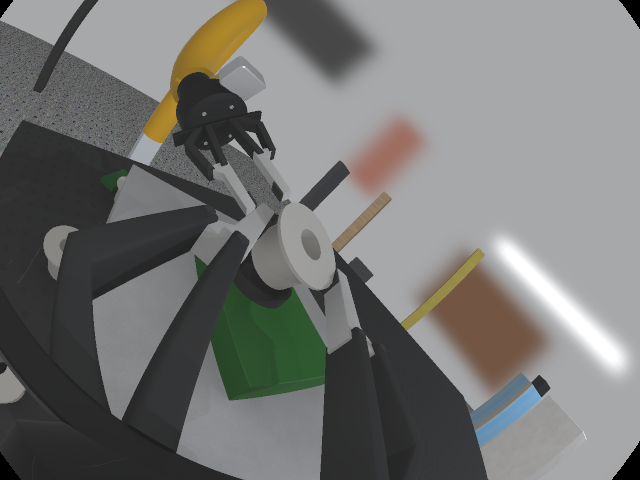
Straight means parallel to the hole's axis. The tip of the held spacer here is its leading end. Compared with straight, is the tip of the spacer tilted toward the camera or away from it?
The tip is tilted 18.7° away from the camera.
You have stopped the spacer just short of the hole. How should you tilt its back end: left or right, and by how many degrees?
Left, 18.4°
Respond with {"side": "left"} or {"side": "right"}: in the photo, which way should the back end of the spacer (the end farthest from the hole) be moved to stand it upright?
{"side": "left"}
